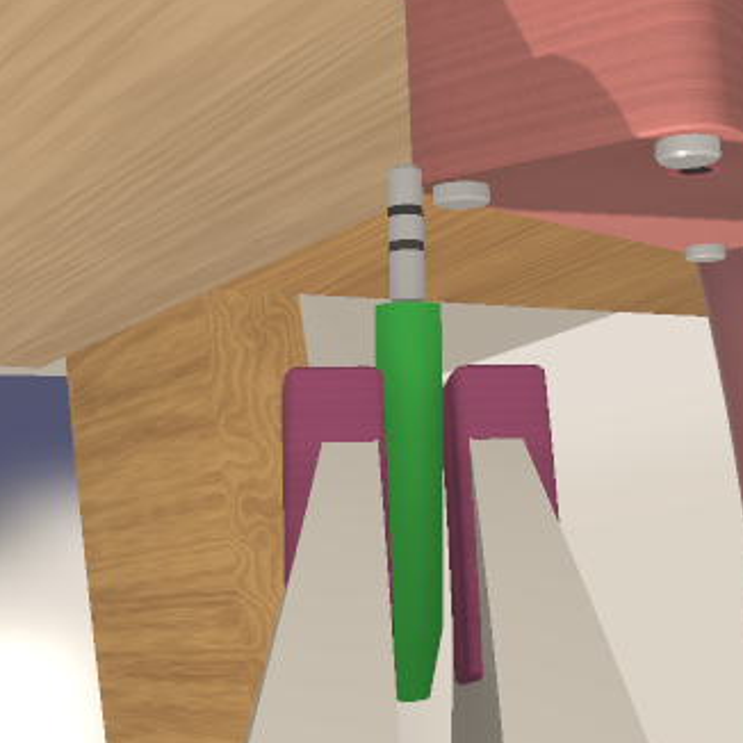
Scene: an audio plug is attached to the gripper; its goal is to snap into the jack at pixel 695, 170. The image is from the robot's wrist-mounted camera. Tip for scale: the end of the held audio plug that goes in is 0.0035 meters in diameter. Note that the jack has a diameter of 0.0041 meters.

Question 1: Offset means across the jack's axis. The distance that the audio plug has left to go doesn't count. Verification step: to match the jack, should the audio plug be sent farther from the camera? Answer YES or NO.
YES
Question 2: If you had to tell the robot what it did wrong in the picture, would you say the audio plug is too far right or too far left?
I'd say it's too far left.
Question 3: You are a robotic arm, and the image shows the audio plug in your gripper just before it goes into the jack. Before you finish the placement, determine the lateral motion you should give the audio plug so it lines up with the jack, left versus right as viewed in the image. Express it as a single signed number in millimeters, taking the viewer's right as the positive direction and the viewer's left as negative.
+31.1 mm
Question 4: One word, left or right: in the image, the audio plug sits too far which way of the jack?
left
